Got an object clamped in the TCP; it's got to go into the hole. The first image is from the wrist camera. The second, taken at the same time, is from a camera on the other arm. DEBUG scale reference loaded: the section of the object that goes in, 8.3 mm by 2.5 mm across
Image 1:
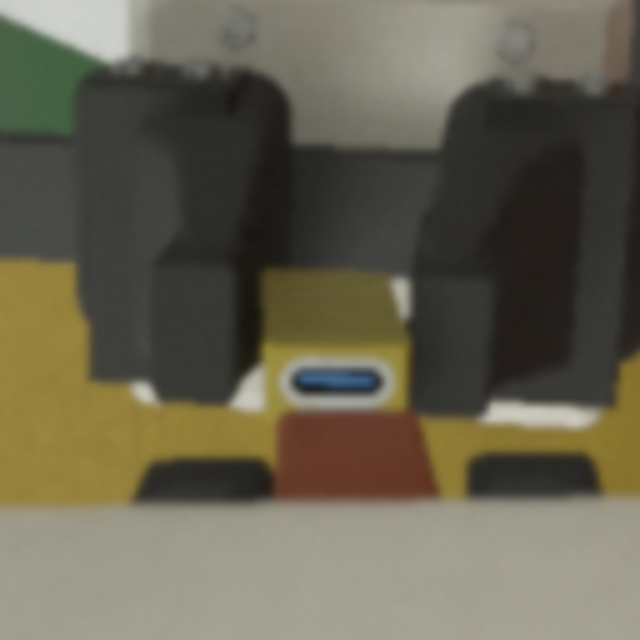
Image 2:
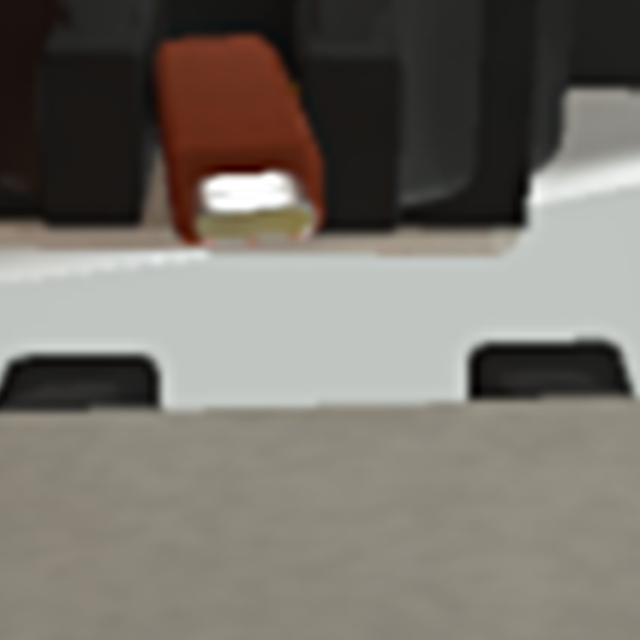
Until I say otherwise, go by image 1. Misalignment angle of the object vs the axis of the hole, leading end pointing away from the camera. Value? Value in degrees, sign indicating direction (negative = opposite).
0
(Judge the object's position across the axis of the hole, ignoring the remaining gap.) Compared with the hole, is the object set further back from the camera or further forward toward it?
Further forward
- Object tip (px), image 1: [343, 421]
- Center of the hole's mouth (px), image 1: [337, 382]
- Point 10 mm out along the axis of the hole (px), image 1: [342, 416]
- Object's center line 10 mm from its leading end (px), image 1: [349, 466]
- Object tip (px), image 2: [254, 223]
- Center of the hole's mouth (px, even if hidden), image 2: [284, 476]
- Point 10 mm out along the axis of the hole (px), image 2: [268, 412]
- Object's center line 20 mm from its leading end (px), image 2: [233, 148]
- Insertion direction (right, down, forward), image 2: [0.12, 0.33, -0.94]
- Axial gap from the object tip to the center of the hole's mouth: 2.92 cm
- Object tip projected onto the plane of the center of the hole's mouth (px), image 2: [298, 372]
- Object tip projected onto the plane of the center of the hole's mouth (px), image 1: [327, 318]
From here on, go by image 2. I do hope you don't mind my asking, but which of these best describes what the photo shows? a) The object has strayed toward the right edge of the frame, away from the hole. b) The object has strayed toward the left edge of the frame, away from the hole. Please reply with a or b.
a
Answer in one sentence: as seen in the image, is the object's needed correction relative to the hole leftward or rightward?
Its needed correction is leftward.
